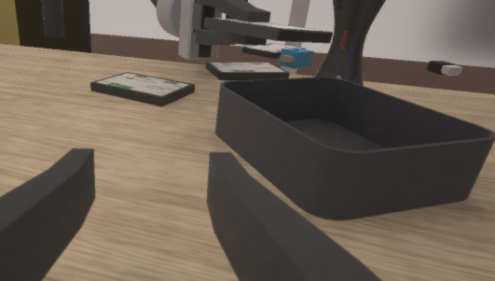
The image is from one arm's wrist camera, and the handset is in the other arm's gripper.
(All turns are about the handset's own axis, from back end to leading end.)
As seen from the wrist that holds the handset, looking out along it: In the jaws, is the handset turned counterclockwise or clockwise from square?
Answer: counterclockwise
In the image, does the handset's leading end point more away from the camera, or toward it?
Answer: toward
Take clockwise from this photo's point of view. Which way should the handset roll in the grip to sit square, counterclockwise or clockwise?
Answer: counterclockwise
